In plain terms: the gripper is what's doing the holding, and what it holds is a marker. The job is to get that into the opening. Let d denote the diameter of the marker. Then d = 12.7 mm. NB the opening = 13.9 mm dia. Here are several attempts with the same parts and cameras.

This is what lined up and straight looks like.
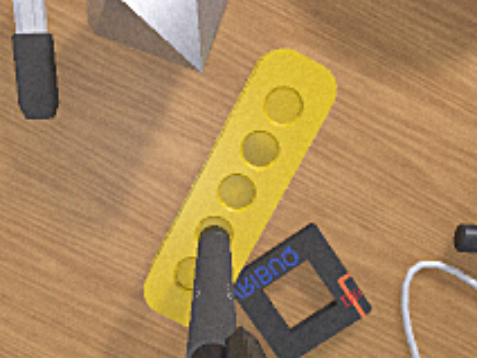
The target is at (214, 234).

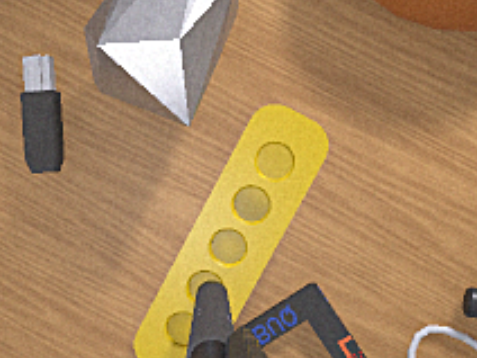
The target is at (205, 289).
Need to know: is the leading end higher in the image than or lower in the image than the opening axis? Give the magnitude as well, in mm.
Lower, 1.6 mm

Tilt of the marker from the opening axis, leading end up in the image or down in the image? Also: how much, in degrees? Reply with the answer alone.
Down, 5 degrees

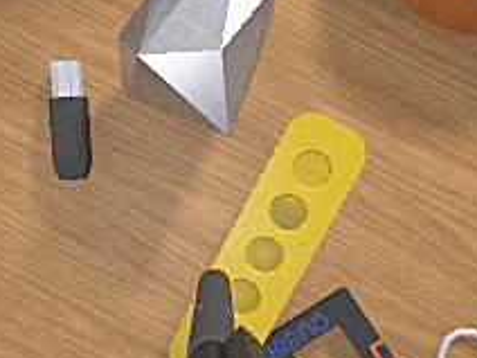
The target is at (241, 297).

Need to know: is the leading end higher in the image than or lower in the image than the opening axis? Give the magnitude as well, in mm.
Higher, 6.4 mm

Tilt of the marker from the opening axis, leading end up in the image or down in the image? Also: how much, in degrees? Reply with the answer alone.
Down, 5 degrees

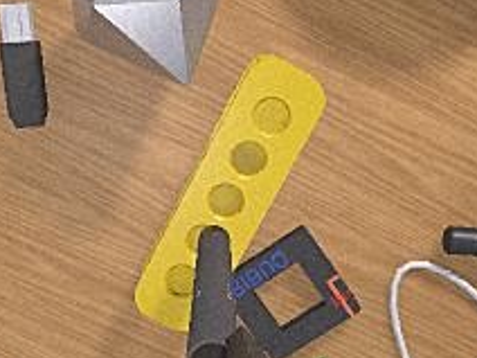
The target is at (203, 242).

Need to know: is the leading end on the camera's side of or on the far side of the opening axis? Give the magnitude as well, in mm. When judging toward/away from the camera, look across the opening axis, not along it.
Camera's side, 5.3 mm

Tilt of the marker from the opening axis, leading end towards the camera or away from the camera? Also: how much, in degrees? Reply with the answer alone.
Away, 4 degrees

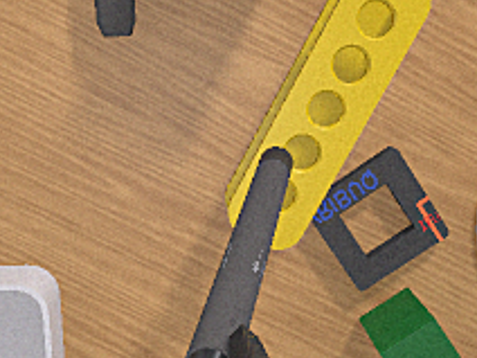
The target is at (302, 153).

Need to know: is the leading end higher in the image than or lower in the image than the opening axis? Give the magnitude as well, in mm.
Lower, 0.1 mm

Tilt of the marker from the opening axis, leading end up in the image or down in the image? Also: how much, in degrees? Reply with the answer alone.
Up, 14 degrees

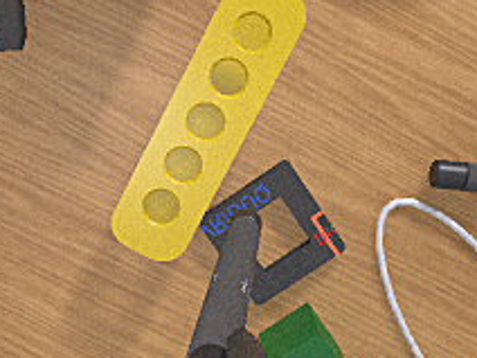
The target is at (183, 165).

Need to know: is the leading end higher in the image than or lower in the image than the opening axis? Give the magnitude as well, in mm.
Lower, 21.2 mm

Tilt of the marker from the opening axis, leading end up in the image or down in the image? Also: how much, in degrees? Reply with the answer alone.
Up, 3 degrees
